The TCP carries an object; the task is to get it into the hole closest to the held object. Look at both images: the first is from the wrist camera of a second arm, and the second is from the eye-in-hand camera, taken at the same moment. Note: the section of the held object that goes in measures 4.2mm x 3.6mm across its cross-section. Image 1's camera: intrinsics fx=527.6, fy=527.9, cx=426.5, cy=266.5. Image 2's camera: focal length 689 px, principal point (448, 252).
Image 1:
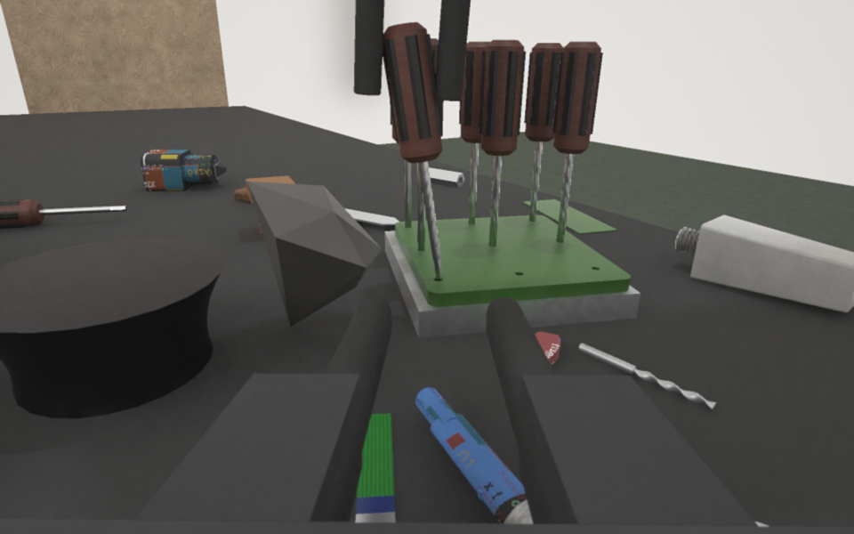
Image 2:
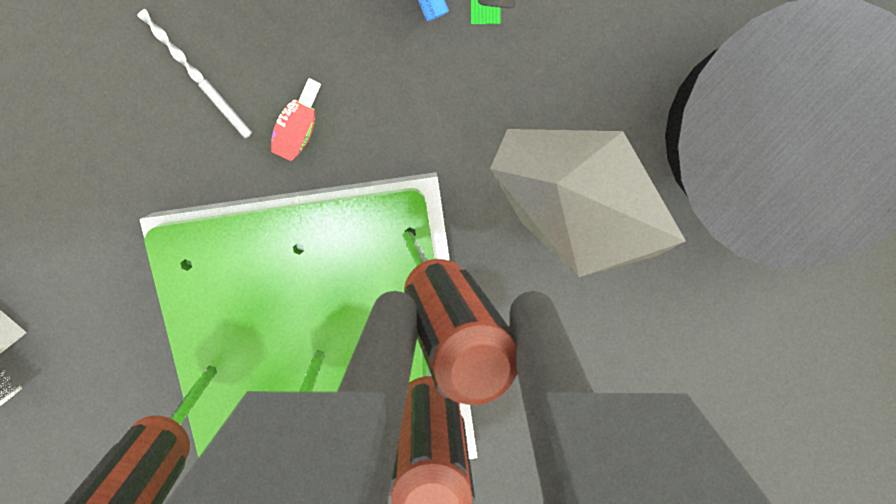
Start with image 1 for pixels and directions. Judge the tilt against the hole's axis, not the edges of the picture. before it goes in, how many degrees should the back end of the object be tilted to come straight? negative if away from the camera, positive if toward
+2°
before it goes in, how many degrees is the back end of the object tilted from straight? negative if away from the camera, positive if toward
-2°
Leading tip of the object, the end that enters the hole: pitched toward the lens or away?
Toward the lens
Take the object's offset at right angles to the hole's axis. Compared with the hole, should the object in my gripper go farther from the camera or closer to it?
It should go closer to the camera.
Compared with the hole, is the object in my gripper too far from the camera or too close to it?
It's too far from the camera.
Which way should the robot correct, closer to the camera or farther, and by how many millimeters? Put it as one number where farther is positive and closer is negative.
-1.1 mm
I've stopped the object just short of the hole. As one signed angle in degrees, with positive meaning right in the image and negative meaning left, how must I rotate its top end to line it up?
9°
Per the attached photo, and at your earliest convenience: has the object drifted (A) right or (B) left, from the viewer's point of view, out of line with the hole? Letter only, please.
A
